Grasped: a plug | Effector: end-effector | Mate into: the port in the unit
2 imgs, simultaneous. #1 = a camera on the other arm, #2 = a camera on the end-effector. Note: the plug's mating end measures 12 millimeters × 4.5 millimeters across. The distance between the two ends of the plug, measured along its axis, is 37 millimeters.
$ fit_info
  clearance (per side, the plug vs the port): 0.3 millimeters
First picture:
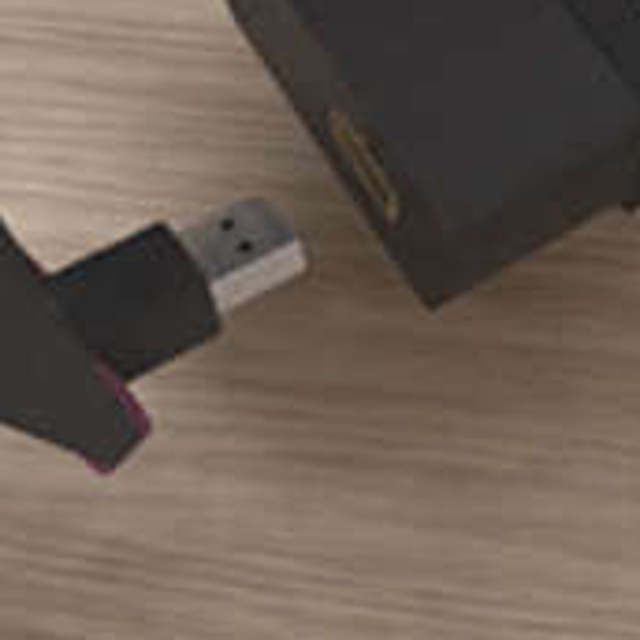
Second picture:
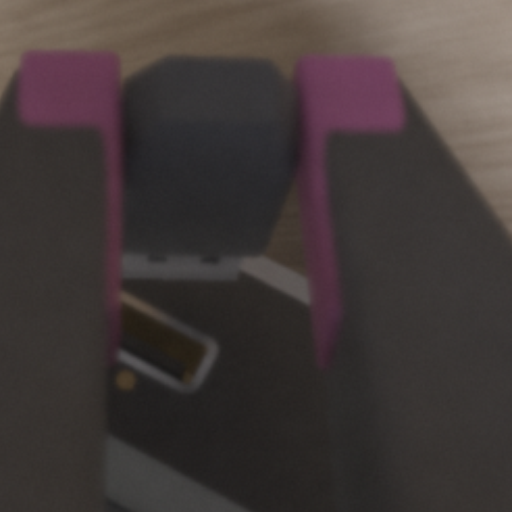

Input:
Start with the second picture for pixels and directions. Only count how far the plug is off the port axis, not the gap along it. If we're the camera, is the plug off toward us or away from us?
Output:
away from us
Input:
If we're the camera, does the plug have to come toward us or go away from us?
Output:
toward us
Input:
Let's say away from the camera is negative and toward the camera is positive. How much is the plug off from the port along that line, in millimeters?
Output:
-5.3 mm
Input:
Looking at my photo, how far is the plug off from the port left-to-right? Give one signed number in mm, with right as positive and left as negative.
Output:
+1.8 mm
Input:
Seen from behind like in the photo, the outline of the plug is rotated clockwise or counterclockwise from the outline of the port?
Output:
counterclockwise
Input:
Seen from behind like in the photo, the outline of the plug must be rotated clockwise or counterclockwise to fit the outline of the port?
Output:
clockwise
